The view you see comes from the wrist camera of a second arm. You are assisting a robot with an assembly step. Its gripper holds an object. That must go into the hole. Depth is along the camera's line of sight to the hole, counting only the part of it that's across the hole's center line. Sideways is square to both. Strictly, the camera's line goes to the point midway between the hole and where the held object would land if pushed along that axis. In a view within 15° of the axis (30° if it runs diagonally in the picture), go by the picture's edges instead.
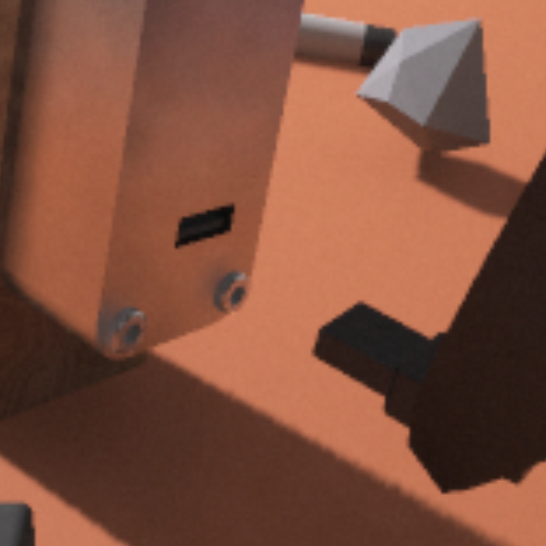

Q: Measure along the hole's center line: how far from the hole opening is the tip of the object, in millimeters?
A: 26.0 mm

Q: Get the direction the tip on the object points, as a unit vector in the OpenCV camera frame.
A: [-0.79, -0.37, 0.48]

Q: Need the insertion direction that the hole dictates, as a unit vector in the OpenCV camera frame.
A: [-0.72, -0.31, 0.62]

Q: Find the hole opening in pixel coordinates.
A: (205, 225)

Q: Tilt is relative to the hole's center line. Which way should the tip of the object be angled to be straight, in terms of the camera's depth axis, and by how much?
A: Away from the camera, 9.5°

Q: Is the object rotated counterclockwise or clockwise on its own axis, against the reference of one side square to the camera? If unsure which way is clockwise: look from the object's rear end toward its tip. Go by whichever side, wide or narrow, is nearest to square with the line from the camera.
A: Counterclockwise

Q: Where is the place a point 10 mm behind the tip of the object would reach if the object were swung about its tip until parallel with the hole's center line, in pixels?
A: (395, 360)

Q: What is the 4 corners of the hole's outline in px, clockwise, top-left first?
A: (179, 218), (235, 202), (230, 231), (174, 248)

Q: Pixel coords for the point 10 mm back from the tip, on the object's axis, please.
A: (399, 362)

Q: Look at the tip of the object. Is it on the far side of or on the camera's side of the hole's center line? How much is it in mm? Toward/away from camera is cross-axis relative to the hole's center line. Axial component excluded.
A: Far side, 2.2 mm

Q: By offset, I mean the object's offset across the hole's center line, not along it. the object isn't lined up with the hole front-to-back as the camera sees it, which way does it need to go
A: forward, toward the camera

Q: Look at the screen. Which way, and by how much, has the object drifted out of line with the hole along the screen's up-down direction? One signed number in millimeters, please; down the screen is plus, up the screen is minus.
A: +3.7 mm

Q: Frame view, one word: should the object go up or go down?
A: up

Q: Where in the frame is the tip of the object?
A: (336, 326)
